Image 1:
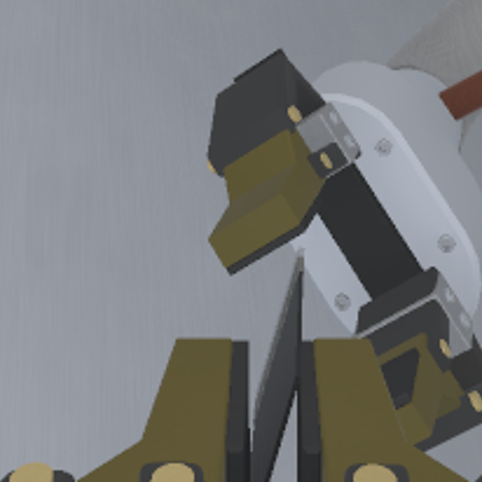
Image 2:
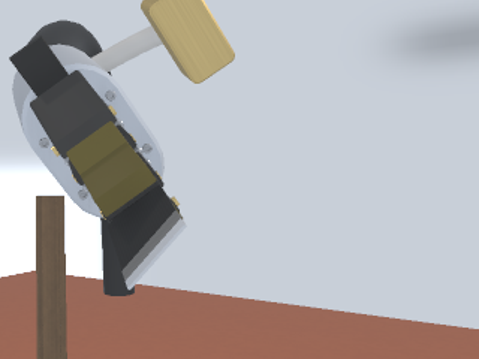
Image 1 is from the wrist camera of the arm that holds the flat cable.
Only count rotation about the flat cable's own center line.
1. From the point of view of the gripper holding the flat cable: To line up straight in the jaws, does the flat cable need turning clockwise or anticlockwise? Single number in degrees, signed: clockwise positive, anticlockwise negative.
-17

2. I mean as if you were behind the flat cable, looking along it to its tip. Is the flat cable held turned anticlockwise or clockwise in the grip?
clockwise

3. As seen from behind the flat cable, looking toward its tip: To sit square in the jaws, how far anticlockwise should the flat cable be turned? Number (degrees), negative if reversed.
17

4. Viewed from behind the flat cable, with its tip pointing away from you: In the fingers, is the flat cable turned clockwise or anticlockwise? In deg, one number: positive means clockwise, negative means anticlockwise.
17
